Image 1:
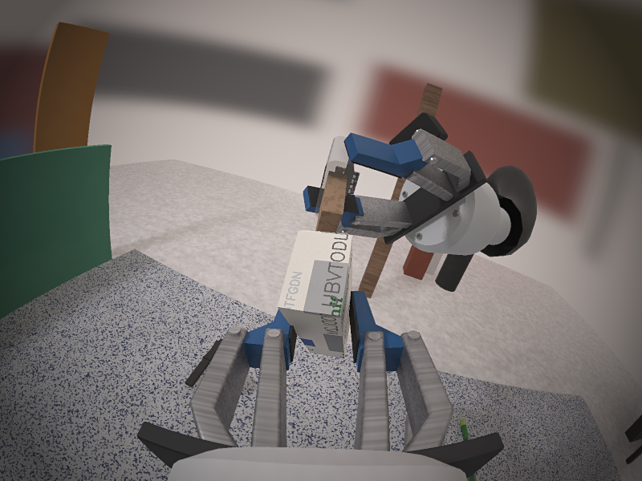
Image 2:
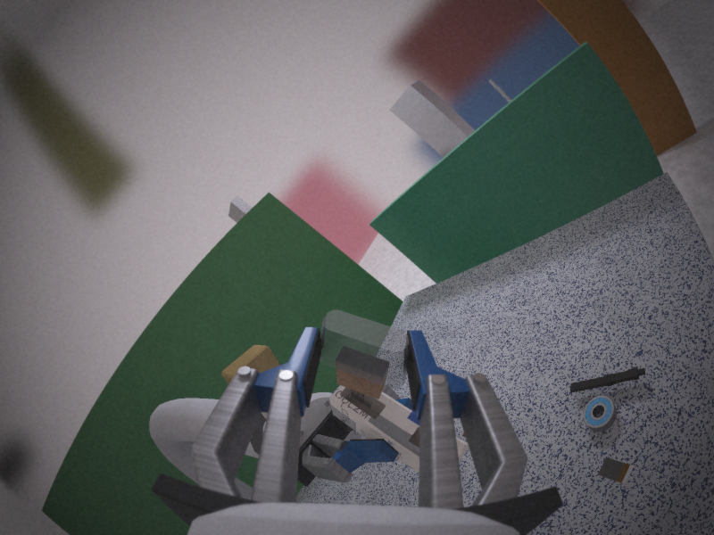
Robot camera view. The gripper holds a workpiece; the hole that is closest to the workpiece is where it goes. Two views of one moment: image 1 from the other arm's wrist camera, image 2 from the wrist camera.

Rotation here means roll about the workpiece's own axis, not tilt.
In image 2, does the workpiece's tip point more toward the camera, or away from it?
Away
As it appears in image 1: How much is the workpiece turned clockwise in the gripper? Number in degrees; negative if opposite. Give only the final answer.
-20.2
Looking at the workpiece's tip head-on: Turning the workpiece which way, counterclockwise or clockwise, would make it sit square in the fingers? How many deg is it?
Clockwise, 20.2°
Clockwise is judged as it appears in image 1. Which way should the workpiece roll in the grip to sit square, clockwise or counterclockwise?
Clockwise
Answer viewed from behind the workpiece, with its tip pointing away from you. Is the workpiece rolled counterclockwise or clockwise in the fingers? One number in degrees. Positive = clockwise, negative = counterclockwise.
20.2
